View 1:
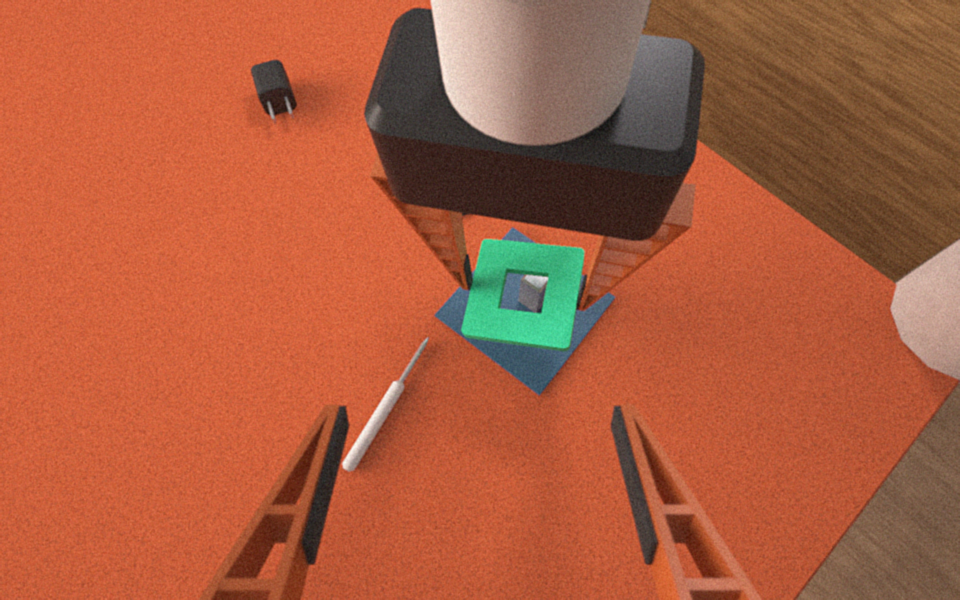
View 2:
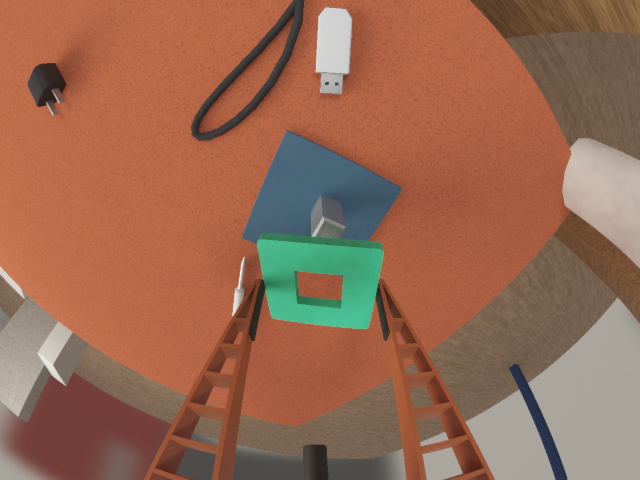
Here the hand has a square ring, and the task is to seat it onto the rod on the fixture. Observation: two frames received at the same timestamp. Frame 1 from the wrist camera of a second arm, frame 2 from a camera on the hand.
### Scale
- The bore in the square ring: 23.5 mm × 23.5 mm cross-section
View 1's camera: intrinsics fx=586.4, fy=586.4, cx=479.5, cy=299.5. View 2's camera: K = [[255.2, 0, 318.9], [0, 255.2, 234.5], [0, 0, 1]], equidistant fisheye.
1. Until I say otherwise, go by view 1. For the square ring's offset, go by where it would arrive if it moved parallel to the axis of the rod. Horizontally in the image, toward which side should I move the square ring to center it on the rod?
The right.
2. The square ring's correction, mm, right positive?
5.5 mm
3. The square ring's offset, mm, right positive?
-5.5 mm
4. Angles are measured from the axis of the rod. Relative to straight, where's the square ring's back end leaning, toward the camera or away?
It's leaning toward the camera.
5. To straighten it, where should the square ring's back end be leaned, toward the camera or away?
It should be leaned away from the camera.
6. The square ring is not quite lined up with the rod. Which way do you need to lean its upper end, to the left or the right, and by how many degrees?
To the right, 10°
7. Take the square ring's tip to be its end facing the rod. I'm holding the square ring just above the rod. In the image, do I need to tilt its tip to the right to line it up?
No
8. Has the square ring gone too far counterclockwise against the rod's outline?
Yes
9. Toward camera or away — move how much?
19.8 mm away from the camera.
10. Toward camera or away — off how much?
19.8 mm toward the camera.
